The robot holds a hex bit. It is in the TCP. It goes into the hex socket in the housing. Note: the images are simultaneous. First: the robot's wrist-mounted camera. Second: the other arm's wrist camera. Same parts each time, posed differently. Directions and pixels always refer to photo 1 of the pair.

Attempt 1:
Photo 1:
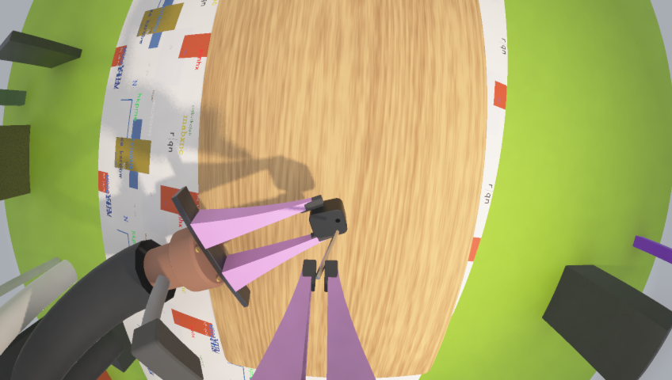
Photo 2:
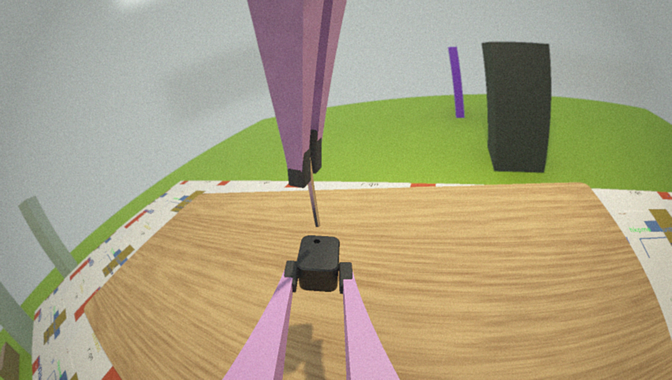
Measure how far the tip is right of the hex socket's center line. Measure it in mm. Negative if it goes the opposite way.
-0.8
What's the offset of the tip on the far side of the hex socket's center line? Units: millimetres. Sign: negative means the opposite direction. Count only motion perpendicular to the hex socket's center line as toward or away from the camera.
0.9
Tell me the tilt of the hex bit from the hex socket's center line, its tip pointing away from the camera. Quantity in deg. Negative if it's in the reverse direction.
1
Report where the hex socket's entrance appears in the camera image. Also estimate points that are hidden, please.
(337, 220)

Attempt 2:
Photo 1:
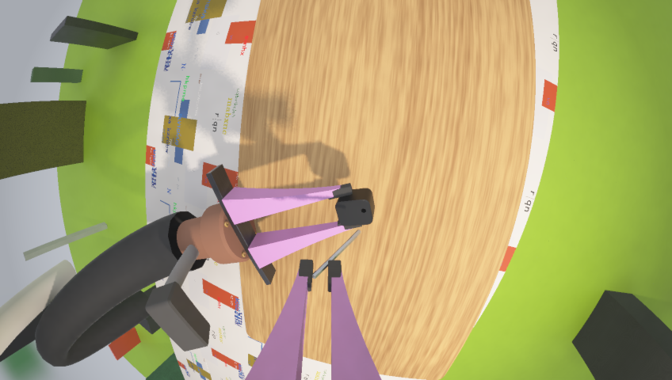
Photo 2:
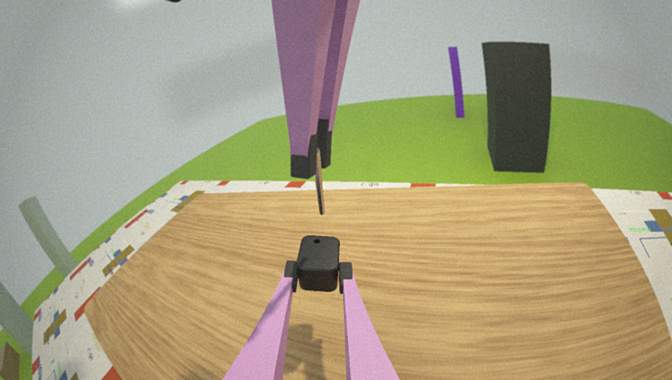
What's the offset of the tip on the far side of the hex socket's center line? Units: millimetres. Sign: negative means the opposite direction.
3.2
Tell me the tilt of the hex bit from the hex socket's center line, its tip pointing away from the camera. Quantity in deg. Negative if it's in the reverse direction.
-9
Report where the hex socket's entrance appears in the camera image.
(363, 210)

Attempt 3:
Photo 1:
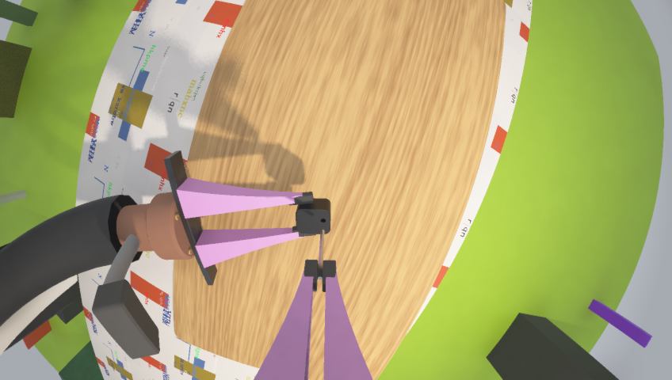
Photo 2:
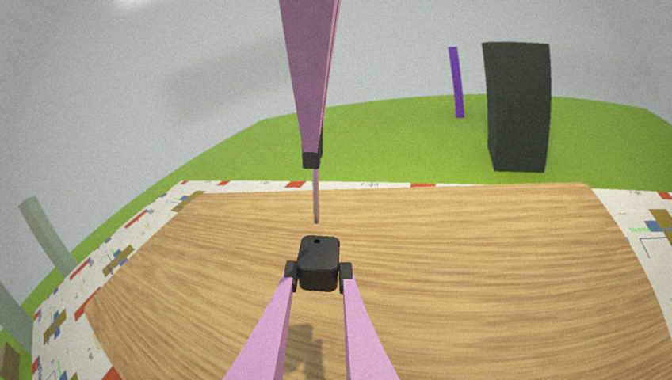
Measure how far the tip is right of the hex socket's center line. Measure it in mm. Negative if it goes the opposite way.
0.0
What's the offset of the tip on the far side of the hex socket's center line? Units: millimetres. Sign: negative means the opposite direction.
0.0
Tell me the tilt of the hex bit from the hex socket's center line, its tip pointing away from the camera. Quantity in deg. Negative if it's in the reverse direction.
0
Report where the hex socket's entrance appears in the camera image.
(323, 220)

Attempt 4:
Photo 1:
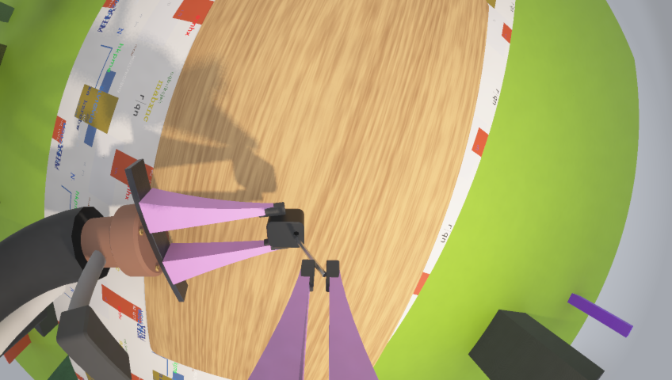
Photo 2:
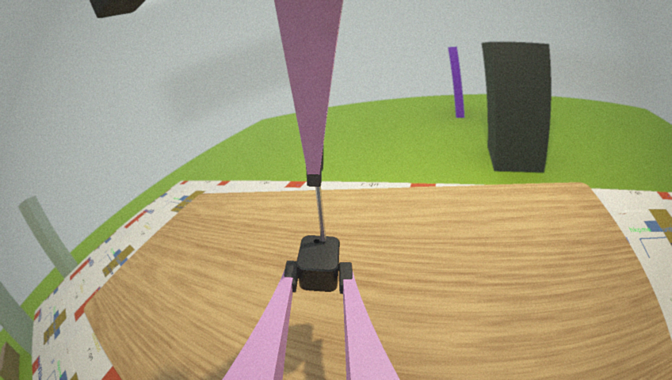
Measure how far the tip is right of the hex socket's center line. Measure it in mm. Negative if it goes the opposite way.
0.2
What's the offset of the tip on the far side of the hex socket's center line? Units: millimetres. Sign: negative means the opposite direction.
3.9
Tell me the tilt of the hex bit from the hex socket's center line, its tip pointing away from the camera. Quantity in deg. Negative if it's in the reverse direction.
9
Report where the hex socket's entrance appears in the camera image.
(296, 233)

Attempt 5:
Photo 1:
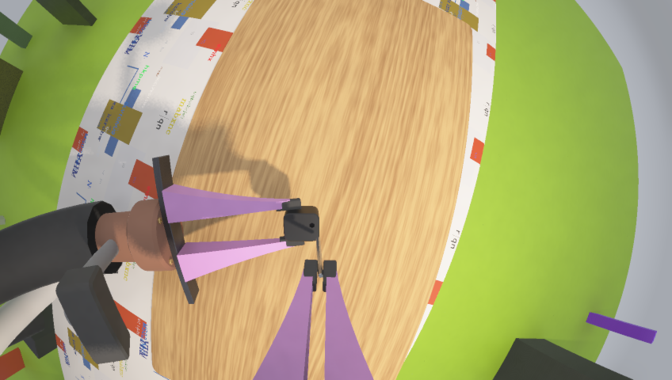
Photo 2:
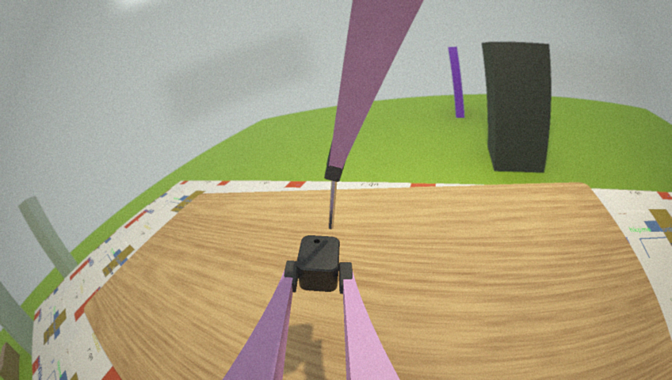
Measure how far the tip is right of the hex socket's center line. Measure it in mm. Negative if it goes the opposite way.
3.9
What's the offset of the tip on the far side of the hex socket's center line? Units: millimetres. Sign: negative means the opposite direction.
7.7
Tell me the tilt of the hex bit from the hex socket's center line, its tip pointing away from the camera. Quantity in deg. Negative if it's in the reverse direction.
-2
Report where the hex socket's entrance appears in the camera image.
(311, 225)

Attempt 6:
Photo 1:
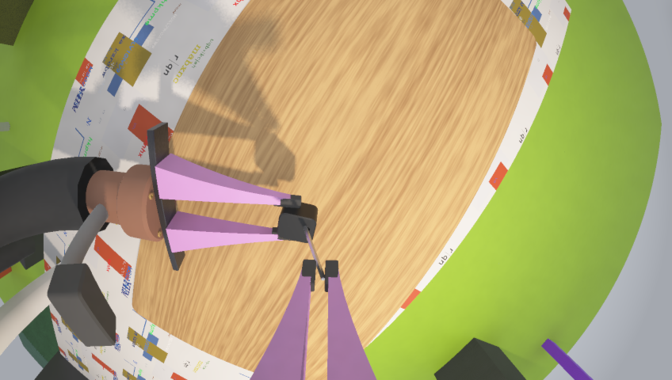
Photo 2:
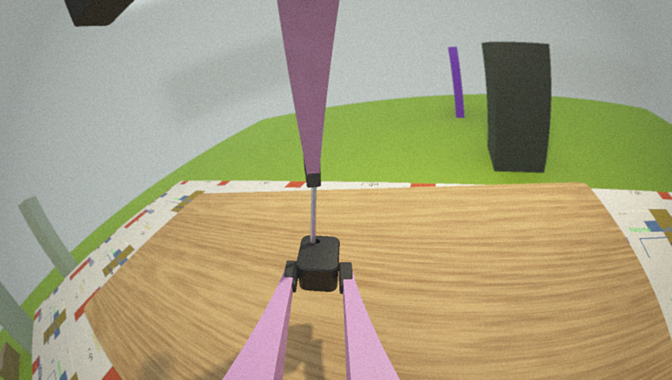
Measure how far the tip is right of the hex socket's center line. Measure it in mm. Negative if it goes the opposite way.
-1.7
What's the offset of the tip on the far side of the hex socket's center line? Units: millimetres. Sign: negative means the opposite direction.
-2.2
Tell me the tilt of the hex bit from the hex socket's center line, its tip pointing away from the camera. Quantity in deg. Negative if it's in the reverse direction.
-1
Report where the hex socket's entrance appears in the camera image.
(307, 229)
